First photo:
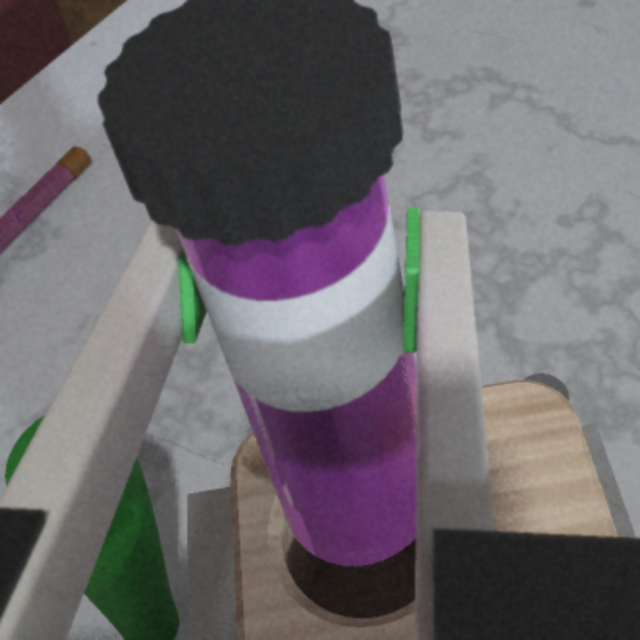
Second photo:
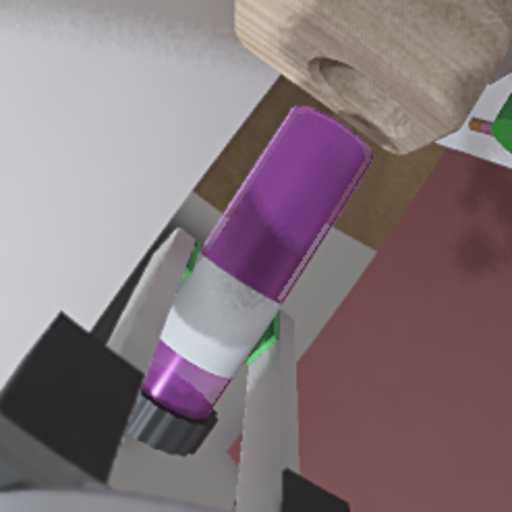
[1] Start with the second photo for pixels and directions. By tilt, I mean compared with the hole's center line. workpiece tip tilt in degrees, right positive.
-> -4

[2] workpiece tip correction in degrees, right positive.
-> 4

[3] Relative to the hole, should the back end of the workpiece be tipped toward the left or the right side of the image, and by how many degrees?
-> Toward the left side, 4 degrees
